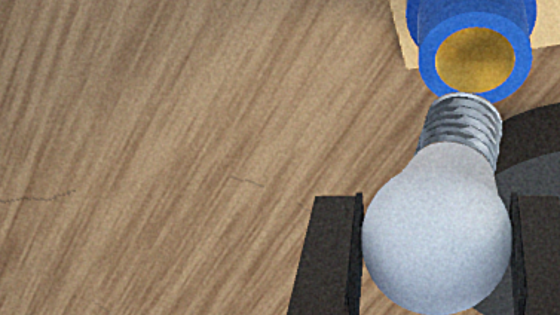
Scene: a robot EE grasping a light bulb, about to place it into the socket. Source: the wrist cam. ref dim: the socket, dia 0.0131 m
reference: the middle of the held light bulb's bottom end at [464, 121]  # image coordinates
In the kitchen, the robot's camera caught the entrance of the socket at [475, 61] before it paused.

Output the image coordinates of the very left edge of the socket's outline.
[435, 64]
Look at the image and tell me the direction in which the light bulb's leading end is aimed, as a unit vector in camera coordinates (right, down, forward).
[0.17, -0.72, 0.67]
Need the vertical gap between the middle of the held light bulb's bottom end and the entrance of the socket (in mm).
15.3 mm
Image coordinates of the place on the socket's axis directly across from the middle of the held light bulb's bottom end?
[480, 121]
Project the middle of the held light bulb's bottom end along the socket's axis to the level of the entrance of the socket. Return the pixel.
[460, 60]
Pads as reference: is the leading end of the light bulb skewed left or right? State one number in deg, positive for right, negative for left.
10
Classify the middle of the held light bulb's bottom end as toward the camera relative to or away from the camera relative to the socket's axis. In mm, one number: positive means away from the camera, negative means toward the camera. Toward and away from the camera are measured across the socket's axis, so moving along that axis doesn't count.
-0.4
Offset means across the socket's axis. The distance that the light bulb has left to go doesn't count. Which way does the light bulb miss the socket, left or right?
left
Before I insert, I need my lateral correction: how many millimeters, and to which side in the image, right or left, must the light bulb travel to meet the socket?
2.3 mm, right
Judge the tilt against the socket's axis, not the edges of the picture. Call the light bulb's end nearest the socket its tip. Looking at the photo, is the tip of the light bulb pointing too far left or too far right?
It's pointing too far right.
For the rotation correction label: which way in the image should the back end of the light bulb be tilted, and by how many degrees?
Right, 11°
